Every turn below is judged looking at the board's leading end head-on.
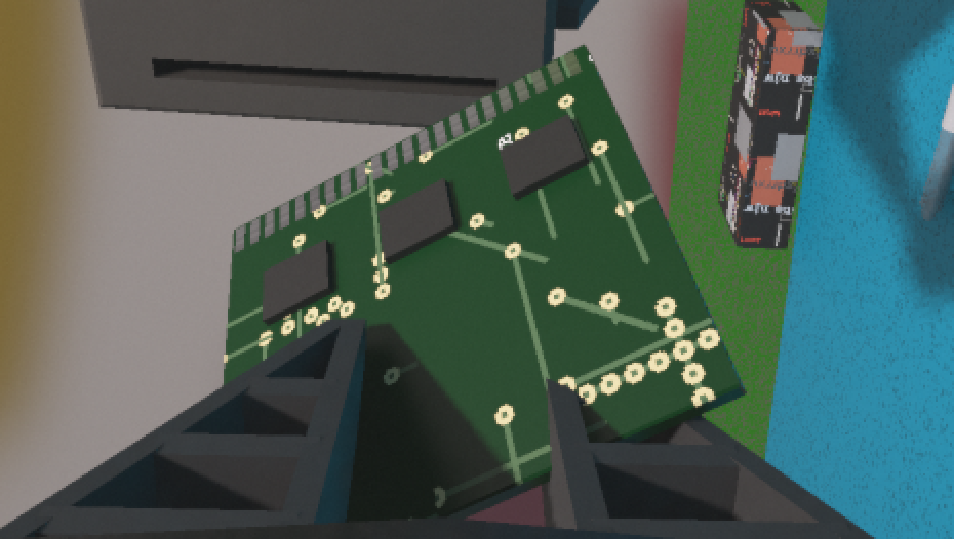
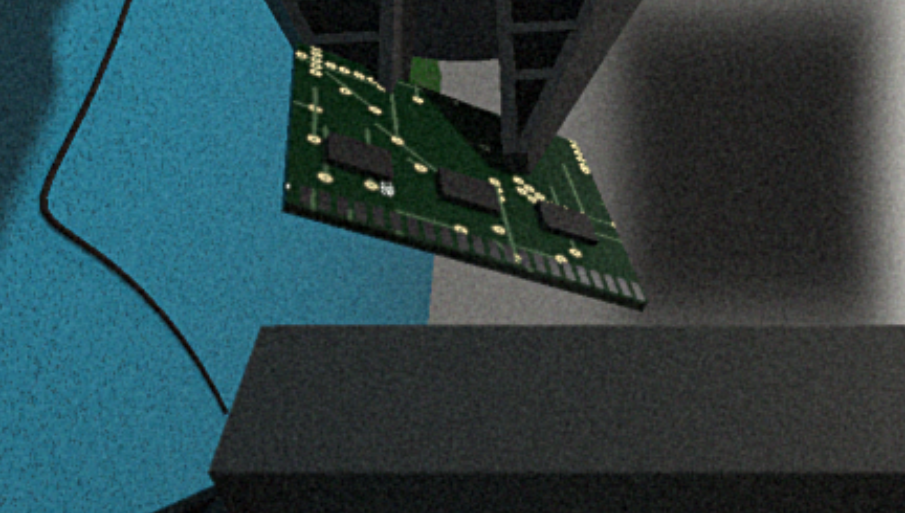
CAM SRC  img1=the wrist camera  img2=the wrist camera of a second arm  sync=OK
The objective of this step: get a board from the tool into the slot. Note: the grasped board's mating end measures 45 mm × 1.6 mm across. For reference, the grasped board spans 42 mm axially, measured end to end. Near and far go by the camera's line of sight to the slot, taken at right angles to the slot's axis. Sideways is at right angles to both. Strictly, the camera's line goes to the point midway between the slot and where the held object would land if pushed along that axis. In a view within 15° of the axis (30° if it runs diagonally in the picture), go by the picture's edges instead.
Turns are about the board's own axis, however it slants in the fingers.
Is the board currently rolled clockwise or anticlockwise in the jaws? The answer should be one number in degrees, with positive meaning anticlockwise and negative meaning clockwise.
-30
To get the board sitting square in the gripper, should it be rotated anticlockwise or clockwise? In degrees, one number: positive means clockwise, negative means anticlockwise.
-30
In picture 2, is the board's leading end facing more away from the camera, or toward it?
toward
